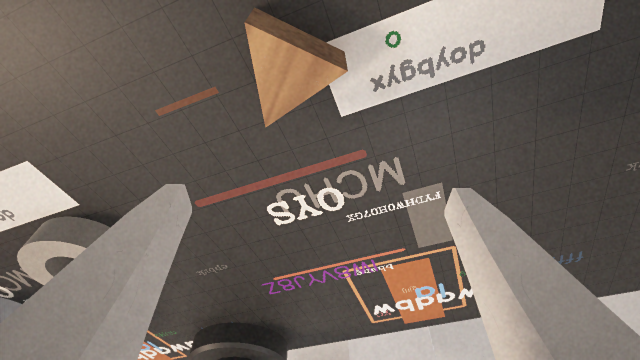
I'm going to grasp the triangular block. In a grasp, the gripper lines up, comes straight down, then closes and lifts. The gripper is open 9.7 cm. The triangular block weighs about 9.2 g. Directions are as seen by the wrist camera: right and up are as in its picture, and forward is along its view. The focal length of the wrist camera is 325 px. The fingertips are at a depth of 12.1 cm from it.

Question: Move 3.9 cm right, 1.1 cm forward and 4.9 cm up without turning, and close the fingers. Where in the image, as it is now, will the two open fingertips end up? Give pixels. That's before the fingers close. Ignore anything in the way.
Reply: (295, 73) and (532, 77)

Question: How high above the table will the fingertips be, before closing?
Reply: 1.0 cm

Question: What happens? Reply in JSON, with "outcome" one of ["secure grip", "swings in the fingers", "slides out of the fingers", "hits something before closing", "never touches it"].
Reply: {"outcome": "hits something before closing"}

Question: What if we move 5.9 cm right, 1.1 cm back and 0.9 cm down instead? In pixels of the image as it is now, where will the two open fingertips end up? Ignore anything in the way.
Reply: (351, 225) and (636, 228)
